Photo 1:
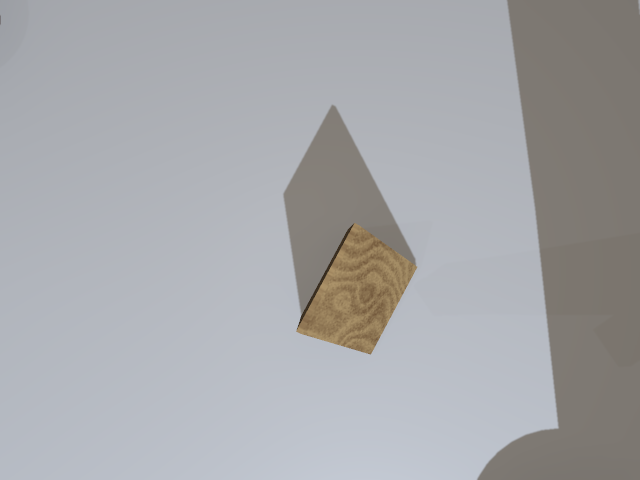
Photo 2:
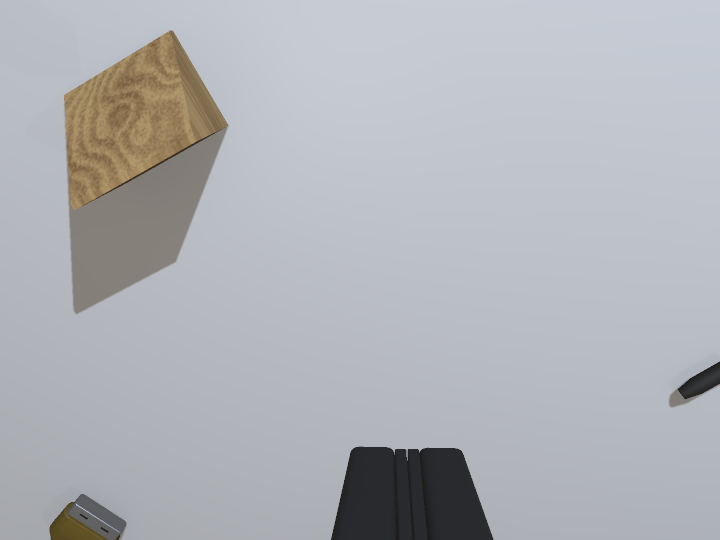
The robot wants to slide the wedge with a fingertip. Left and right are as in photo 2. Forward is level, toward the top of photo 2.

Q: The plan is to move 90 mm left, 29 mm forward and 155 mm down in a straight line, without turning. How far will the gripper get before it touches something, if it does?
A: About 150 mm
